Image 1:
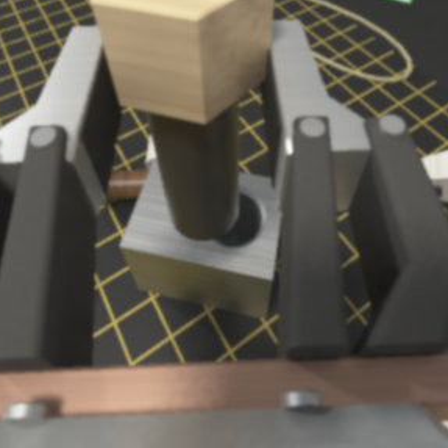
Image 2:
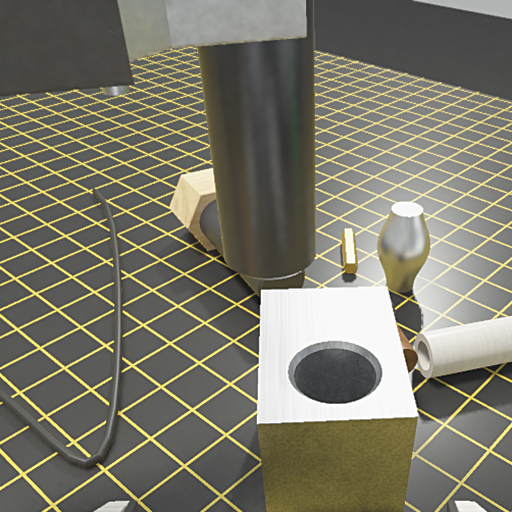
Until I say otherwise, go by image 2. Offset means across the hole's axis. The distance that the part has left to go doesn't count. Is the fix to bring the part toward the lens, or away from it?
Toward the lens, 7.3 mm.
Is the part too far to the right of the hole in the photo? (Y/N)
N
